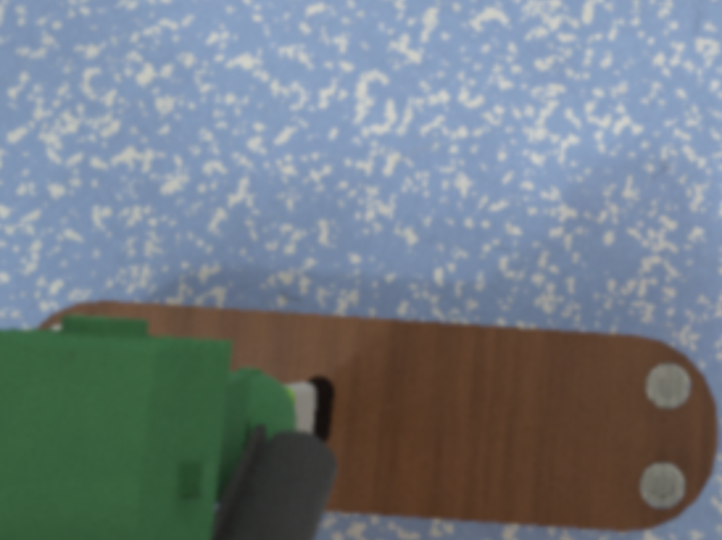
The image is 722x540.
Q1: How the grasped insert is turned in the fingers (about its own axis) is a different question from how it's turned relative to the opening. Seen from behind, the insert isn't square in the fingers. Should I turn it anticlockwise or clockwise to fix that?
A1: anticlockwise
